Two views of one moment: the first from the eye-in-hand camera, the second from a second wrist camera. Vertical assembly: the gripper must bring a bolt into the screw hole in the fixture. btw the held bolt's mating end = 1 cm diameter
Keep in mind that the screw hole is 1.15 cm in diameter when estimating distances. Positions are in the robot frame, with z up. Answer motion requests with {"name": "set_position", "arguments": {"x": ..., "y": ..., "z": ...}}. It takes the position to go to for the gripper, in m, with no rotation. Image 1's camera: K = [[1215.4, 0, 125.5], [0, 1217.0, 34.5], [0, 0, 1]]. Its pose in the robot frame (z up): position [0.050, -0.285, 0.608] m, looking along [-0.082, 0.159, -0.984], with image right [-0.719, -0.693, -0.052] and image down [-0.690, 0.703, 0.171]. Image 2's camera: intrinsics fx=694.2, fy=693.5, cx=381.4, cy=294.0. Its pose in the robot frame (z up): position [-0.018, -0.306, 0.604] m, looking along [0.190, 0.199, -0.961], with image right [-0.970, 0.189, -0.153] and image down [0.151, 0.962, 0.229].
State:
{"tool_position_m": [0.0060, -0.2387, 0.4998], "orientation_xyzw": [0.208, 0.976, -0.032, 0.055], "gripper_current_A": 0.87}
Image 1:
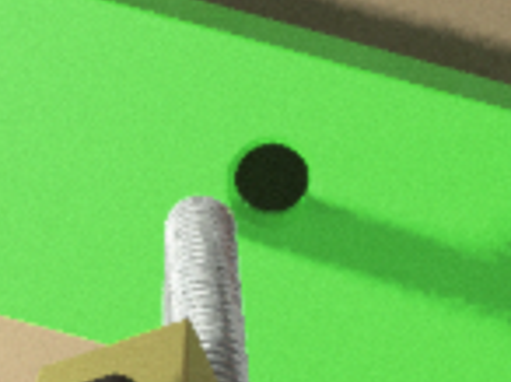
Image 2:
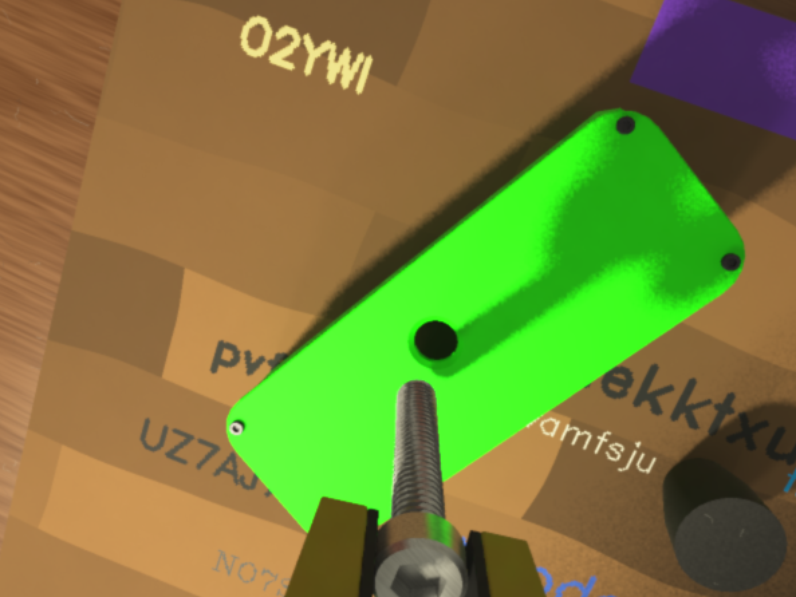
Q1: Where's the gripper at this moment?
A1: [0.0060, -0.2387, 0.4998]
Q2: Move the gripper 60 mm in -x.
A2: {"name": "set_position", "arguments": {"x": -0.0540, "y": -0.2387, "z": 0.4998}}
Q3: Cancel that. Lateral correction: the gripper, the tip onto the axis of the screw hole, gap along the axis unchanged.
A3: {"name": "set_position", "arguments": {"x": 0.0004, "y": -0.2486, "z": 0.4998}}
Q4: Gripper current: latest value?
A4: 0.87 A
